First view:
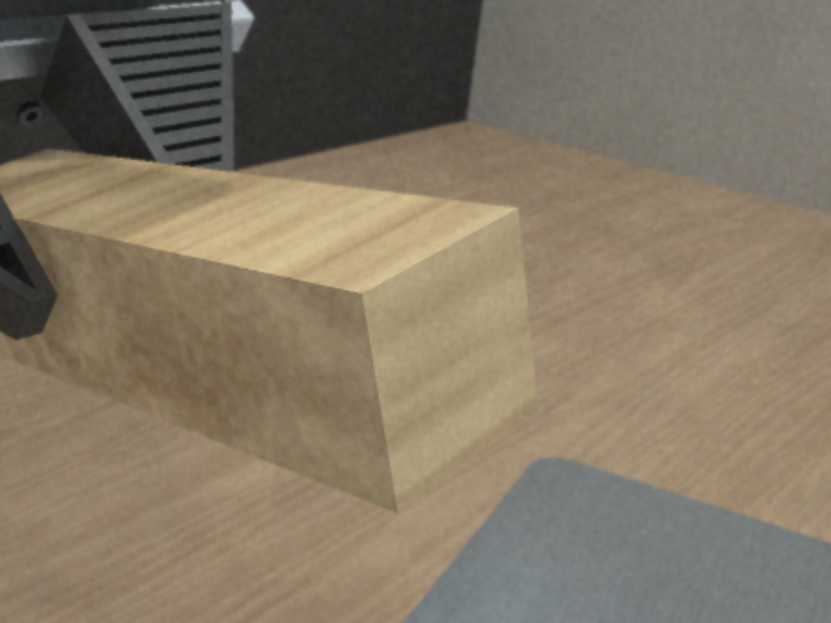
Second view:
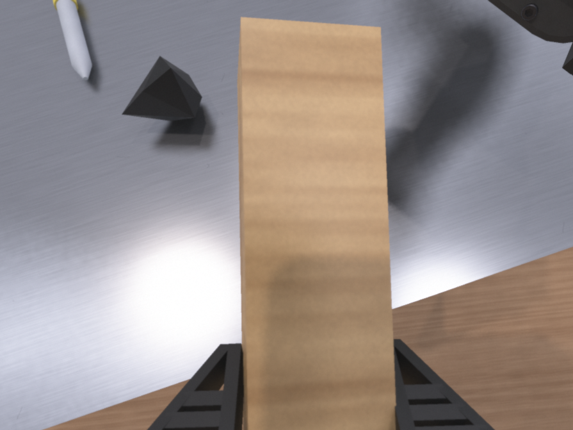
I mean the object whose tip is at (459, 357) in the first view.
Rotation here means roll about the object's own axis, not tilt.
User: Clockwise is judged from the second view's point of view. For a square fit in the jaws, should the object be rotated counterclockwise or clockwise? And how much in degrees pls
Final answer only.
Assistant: counterclockwise, 9 degrees
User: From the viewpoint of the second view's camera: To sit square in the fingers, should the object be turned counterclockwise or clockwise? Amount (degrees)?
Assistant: counterclockwise, 9 degrees
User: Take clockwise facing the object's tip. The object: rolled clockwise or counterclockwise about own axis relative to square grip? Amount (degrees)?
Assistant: counterclockwise, 9 degrees
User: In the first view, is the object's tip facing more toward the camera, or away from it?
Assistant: toward
